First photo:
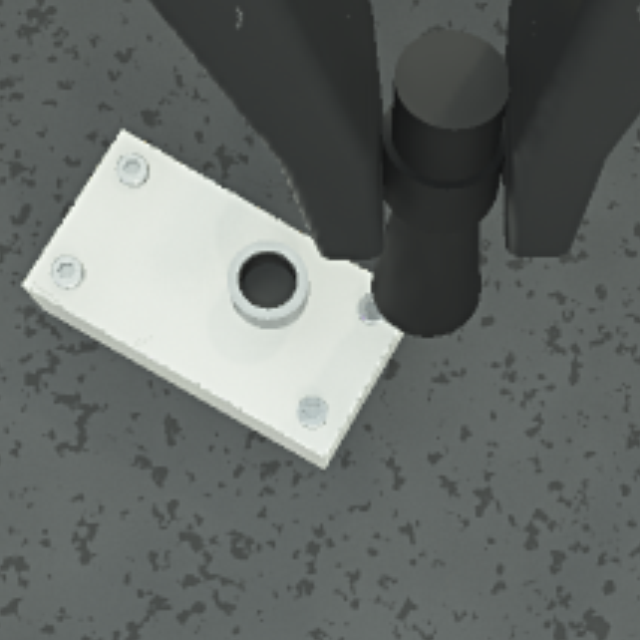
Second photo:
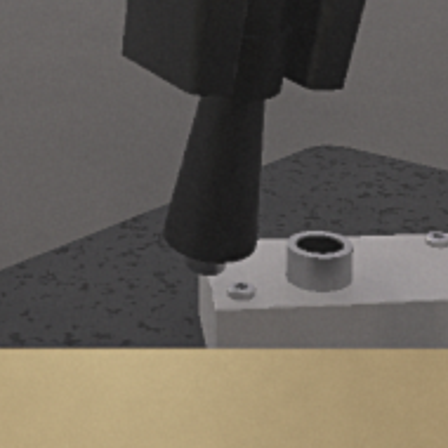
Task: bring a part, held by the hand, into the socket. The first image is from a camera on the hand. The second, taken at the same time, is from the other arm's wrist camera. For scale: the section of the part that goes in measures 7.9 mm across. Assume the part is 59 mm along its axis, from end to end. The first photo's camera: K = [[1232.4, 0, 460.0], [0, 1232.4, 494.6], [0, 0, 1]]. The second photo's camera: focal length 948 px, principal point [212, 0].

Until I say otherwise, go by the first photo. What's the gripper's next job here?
Swing the part's back end 2 degrees to the right and 11 degrees toward the viewer, pivoting on its tip. Move the part 25.6 mm to the left and 1.9 mm away from the viewer. Then slide it straight in.
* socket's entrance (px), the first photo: [267, 279]
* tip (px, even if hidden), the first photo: [424, 304]
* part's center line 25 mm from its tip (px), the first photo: [433, 226]
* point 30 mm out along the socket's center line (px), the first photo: [258, 219]
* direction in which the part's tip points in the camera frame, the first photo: [-0.09, 0.30, 0.95]
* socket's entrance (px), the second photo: [319, 244]
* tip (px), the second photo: [205, 264]
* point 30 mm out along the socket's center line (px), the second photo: [324, 97]
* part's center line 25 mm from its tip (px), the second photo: [225, 143]
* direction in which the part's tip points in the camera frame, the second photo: [-0.15, 0.95, 0.29]
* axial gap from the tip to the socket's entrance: 0.9 mm
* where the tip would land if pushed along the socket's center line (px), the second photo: [205, 268]
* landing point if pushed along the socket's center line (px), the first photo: [423, 305]
